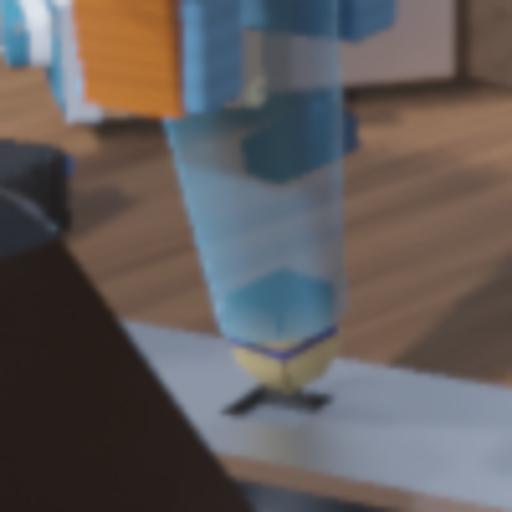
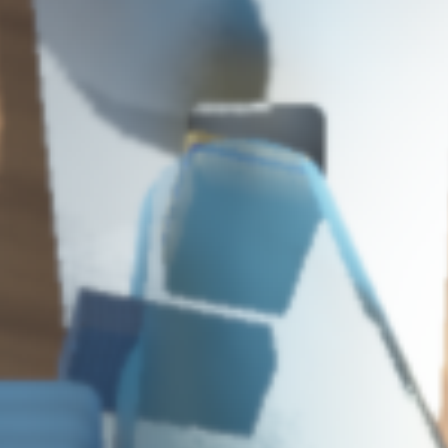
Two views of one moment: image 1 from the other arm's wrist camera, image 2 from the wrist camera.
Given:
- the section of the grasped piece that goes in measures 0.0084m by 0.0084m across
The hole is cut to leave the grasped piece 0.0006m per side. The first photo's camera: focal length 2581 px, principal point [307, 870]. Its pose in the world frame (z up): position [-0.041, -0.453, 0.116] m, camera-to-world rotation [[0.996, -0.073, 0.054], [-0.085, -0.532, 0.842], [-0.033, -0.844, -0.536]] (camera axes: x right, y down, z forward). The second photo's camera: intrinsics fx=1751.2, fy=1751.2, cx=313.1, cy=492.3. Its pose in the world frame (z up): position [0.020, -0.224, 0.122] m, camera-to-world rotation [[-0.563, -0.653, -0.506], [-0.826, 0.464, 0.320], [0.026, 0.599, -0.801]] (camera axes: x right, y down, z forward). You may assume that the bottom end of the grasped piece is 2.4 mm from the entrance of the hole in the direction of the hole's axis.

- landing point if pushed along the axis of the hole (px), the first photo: [292, 399]
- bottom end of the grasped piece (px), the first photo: [291, 378]
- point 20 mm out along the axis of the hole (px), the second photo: [258, 315]
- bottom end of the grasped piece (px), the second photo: [229, 174]

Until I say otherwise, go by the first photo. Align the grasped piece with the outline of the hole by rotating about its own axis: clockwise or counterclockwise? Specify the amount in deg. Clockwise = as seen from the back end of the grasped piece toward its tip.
17° counterclockwise

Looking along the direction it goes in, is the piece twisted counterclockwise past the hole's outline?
No.
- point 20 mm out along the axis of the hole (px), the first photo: [270, 223]
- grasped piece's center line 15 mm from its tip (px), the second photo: [248, 295]

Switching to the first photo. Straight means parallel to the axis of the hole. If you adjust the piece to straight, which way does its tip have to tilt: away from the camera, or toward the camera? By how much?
Toward the camera, 3 degrees

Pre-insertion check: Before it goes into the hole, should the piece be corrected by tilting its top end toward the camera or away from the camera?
Its top end should be tilted 3° away from the camera.
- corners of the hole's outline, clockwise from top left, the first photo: [216, 413], [261, 382], [338, 396], [294, 428]
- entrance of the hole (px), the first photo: [277, 405]
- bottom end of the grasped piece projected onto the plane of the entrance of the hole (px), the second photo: [230, 158]
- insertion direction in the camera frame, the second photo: [-0.03, -0.60, 0.80]
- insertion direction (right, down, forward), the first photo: [0.03, 0.84, 0.54]
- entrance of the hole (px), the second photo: [257, 167]

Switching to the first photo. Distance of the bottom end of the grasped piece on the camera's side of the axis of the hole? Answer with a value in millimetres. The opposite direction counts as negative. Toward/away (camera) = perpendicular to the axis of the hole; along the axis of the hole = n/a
-1.3

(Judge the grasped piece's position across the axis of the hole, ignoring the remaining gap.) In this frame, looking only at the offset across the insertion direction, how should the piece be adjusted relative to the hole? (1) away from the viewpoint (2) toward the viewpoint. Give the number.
2

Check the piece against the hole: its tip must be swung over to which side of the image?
Left
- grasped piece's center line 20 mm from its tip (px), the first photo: [265, 200]

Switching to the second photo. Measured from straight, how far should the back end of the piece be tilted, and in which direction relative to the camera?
3°, toward the camera

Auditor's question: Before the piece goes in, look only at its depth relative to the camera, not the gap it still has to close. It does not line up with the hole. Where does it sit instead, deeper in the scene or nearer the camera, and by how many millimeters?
Nearer the camera, 0.6 mm

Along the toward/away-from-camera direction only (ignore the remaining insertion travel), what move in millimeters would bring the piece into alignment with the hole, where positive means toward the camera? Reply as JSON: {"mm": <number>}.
{"mm": -0.6}

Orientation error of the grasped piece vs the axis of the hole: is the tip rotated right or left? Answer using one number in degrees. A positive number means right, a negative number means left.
-5
